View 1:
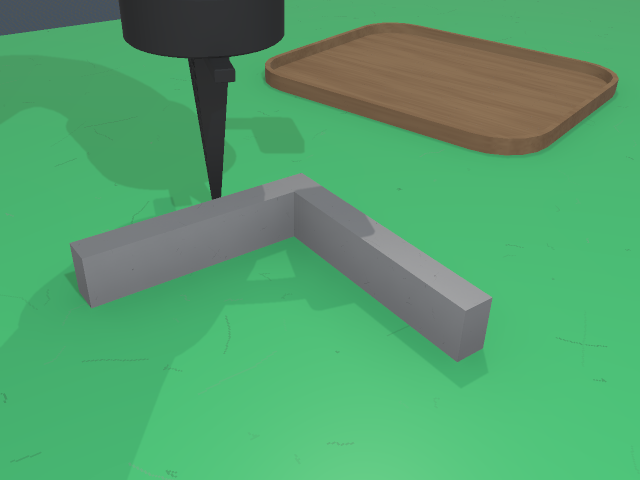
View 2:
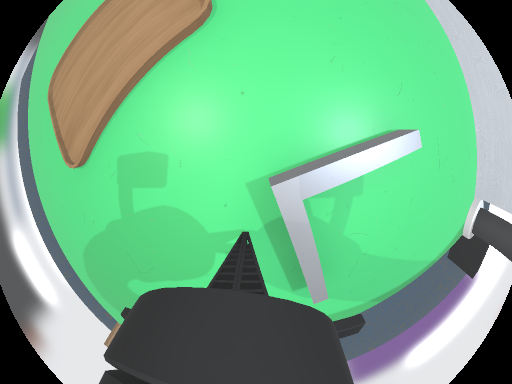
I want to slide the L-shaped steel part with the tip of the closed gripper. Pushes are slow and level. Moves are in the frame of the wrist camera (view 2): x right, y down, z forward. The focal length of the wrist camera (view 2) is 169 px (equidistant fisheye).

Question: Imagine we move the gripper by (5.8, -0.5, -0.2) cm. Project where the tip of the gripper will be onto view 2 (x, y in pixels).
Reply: (315, 226)

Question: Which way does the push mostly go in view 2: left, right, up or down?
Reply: right

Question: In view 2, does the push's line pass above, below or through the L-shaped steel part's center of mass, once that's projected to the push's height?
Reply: Below it

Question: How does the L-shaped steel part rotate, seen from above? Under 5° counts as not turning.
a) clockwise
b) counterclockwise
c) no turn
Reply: b
